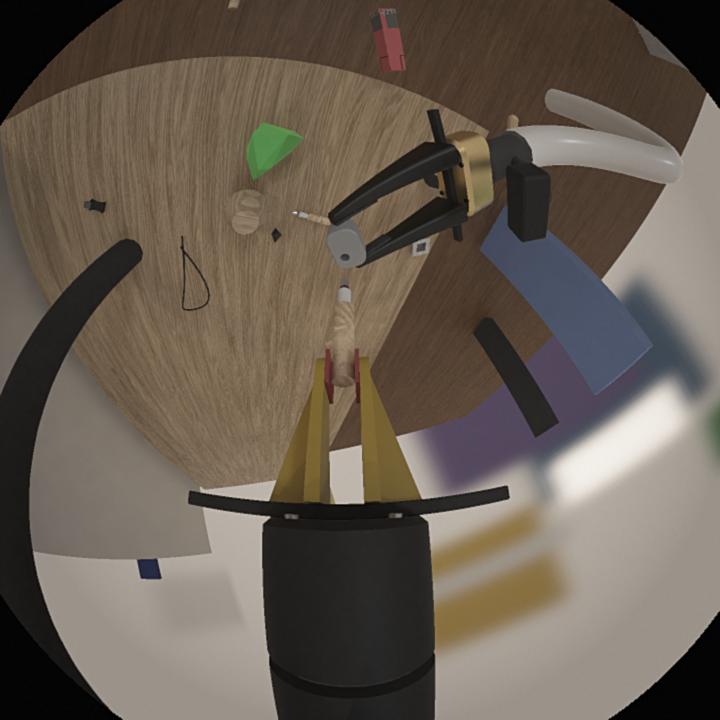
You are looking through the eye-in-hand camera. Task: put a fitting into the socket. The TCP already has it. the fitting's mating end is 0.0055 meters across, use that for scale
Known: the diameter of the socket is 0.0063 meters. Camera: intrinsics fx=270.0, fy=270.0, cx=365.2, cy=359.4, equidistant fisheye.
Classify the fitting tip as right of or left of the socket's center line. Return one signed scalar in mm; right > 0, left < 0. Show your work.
Tip at (344, 281), socket at (345, 257)
Gap along the axis ≈ 27.4 mm
Pushed straight in, it lands at (345, 255)
Its miss has a component of 0.1 px right
Scale that way ≈ 1.46 px/mm
Offset = 0.1 / 1.46 = 0.1 mm
So: 0.1
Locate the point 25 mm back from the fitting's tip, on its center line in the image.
(344, 310)
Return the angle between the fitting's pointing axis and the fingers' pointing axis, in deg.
0
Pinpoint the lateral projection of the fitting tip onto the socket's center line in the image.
(344, 282)
